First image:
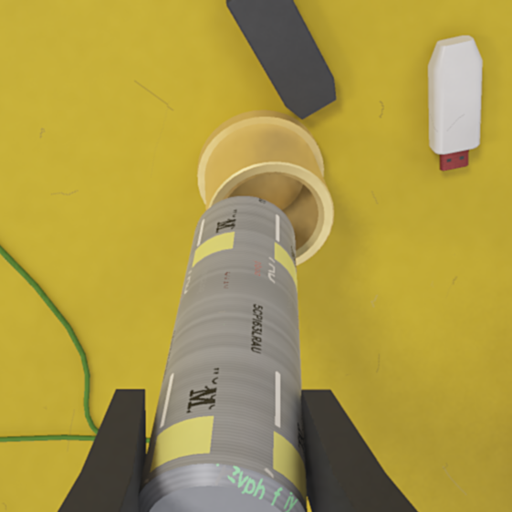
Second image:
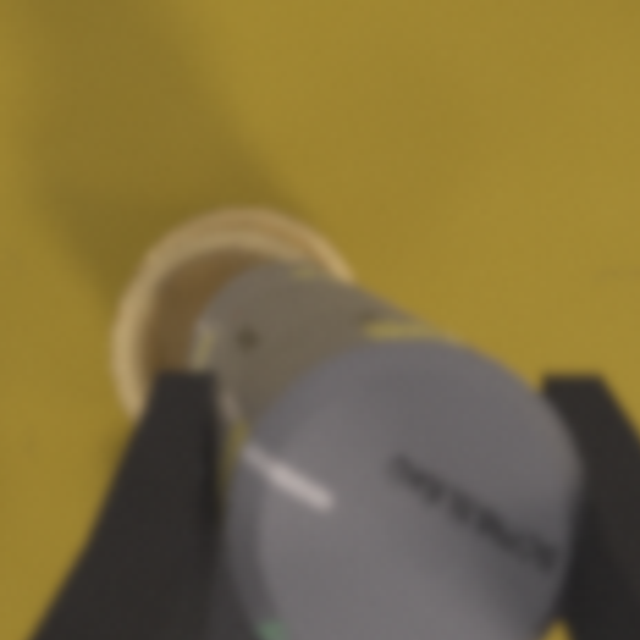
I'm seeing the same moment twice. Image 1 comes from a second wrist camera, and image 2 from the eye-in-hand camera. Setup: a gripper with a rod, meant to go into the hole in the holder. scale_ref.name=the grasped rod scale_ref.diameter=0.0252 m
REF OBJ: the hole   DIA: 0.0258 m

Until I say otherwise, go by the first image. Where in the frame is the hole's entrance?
[270, 221]
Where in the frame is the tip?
[244, 236]
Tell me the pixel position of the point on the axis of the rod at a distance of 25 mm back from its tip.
[239, 294]
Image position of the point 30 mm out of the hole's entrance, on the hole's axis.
[284, 287]
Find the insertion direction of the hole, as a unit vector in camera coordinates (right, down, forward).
[0.01, -0.55, 0.83]
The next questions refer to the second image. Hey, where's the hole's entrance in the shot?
[233, 350]
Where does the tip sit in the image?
[286, 356]
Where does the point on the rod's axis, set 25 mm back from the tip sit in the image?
[309, 388]
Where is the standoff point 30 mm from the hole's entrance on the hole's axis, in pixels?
[219, 384]
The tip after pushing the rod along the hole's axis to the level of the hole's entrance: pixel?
[287, 349]
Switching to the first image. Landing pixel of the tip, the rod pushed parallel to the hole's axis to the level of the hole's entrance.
[242, 221]
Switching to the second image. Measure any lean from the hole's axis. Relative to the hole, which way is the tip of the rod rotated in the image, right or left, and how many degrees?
Left, 6.7 degrees
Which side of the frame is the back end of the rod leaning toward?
Right
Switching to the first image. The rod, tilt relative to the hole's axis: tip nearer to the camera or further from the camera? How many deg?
1.8 deg further
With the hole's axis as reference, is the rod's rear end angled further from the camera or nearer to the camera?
Nearer
